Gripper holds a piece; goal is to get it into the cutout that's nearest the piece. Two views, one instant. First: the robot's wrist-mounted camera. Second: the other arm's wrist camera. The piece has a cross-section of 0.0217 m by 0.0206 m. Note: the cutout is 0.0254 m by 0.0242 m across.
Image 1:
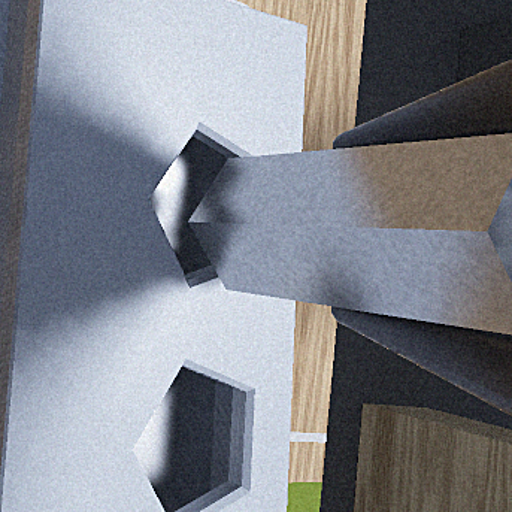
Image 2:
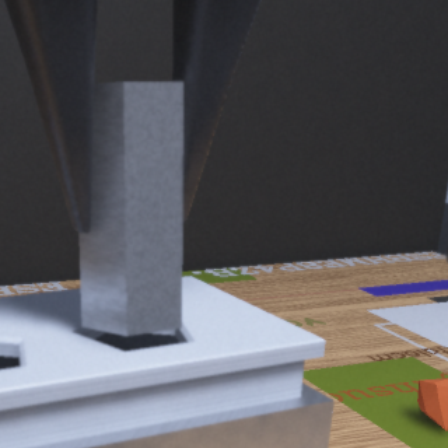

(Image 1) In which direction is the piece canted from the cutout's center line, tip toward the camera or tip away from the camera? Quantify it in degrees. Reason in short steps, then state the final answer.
If it were straight, the piece would be seen about 46° from end-on
It's seen about 41° from end-on
Its tail end leans 46 - 41 = 5° toward the camera, so its tip points away from the camera
Answer: Away, 5 degrees
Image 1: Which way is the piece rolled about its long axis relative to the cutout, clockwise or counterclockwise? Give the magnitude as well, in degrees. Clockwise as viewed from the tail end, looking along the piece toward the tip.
Counterclockwise, 2 degrees
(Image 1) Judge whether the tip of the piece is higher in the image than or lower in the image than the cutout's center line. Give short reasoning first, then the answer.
Tip at [243, 224], cutout at [214, 206]
Gap along the axis ≈ 3.1 mm
Pushed straight in, it lands at [230, 223]
Its miss has a component of 17.0 px down in the image
Scale that way ≈ 5.89 px/mm
Offset = 17.0 / 5.89 = 2.9 mm
Answer: Lower
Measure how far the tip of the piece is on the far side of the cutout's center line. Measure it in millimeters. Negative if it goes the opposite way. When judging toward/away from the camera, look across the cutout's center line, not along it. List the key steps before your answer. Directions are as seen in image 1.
Image 1: tip at [243, 224], cutout at [214, 206]
Image 2: tip at [133, 323], cutout at [135, 330]
Let g be the gap along the axis, d the offset away from image 1's camera, and s the offset downward in image 1
s ≈ 2.9 mm
In image 1 it looks 4.8 mm out along the axis: 0.7 g + 0.72 d - 0.01 s = 4.8
In image 2 it looks 1.4 mm out along the axis: 0.95 g - 0.27 d - 0.16 s = 1.4
Solving: g = 3.0 mm, d = 3.8 mm
Answer: 3.8
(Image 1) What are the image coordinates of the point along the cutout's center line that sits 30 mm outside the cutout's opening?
[375, 209]
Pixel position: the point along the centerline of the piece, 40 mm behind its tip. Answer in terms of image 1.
[472, 231]
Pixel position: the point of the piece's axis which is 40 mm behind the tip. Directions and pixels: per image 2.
[131, 132]
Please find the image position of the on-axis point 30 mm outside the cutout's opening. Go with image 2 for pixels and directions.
[140, 195]
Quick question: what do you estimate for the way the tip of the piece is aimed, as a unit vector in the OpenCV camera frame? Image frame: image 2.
[0.02, 0.95, 0.30]
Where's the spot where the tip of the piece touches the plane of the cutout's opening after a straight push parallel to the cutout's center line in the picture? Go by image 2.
[132, 337]
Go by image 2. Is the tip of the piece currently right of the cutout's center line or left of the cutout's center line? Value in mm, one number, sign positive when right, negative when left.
-0.6
